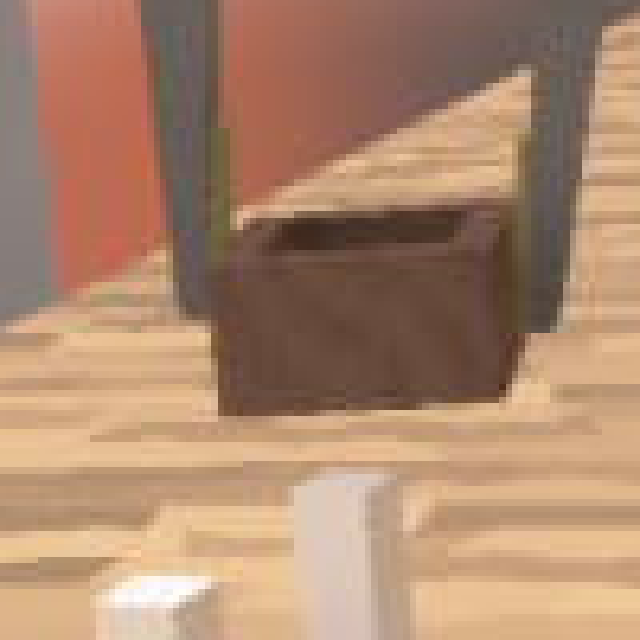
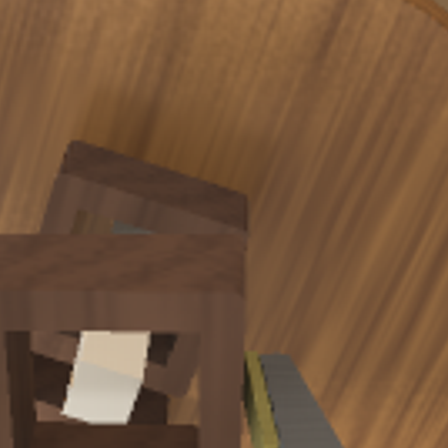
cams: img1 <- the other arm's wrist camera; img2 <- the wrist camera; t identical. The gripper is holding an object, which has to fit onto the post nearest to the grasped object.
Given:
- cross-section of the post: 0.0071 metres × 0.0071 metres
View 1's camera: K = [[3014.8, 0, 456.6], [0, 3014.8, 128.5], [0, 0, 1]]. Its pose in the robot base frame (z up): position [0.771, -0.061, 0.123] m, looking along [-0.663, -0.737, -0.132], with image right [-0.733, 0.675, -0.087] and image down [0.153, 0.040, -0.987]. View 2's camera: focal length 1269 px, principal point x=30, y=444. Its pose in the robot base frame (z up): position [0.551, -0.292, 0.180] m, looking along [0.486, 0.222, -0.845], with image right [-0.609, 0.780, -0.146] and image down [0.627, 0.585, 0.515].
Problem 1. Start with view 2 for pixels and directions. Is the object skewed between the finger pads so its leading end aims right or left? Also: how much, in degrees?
6 deg right

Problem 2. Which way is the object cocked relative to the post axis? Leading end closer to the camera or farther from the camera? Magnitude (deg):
1 deg closer

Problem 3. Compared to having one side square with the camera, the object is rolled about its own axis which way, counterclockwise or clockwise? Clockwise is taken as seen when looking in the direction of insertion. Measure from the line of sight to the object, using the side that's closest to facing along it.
counterclockwise

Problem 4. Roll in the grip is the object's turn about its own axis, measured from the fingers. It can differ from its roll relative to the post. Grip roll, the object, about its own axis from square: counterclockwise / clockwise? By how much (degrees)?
0 deg

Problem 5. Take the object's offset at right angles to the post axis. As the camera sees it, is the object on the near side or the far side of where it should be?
the near side

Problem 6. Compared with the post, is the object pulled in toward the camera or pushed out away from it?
Pulled in

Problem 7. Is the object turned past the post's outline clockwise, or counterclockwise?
counterclockwise

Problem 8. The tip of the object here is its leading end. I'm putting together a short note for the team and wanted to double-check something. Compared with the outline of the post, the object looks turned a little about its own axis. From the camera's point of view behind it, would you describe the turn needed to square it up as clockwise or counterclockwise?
Clockwise

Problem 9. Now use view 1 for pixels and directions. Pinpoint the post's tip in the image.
x=344, y=481

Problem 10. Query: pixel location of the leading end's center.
x=379, y=378

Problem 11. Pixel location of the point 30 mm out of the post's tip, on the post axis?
x=312, y=139

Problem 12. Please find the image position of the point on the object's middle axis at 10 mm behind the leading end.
x=369, y=268

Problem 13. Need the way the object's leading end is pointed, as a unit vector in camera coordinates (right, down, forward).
[0.09, 0.99, 0.14]

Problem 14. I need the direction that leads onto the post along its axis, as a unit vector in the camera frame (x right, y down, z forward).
[0.09, 0.99, 0.13]

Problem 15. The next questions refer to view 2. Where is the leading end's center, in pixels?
x=116, y=349

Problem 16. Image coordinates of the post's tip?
x=101, y=397

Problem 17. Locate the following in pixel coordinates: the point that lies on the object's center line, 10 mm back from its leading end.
x=107, y=398

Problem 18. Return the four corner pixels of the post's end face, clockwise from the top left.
x=80, y=360, x=142, y=379, x=122, y=432, x=62, y=413

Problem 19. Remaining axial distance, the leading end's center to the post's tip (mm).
6.9 mm

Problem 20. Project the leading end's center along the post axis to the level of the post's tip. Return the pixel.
x=122, y=319

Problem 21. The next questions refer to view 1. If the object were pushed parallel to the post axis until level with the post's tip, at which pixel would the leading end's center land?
x=386, y=453
